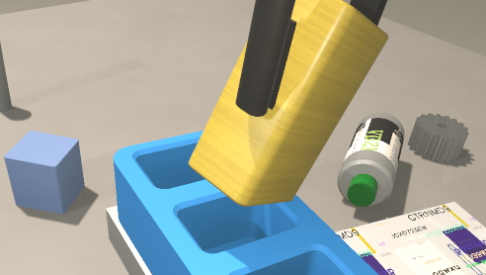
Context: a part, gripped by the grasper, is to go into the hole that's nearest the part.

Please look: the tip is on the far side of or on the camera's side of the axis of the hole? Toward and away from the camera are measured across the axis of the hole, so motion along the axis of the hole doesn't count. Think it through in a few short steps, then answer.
Tip at x=242, y=183, hole at x=236, y=215
Gap along the axis ≈ 18.9 mm
Pushed straight in, it lands at x=238, y=217
Its miss has a component of 2.2 px towards the camera
Scale that way ≈ 1.38 px/mm
Offset = 2.2 / 1.38 = 1.6 mm
Answer: Camera's side
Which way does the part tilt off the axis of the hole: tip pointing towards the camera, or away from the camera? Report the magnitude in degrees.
16° towards
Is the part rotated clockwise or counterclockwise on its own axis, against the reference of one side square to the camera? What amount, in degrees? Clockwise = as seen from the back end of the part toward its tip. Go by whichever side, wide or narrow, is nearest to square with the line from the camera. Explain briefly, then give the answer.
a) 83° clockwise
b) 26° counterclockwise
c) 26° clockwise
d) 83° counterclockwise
Across its tip, its midline runs from x=216, y=164 to x=268, y=203
Square to the camera, that would run from x=210, y=166 to x=273, y=200
So it's rolled about 26° clockwise
Answer: c
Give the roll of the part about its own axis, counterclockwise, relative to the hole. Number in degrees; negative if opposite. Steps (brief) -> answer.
Across its tip, its midline runs from x=216, y=164 to x=268, y=203
Matched to the hole, that would run from x=224, y=165 to x=261, y=203
So it's rolled about 19° counterclockwise
Answer: 19
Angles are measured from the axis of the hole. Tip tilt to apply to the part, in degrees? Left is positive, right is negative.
-21°
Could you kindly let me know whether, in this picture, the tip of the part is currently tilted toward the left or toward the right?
The tip is tilted toward the left.
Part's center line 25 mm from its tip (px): x=269, y=132
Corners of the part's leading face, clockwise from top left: x=186, y=164, x=243, y=165, x=291, y=201, x=241, y=207
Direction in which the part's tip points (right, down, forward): [-0.46, 0.80, 0.38]
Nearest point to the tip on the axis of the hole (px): x=239, y=181
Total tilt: 27°
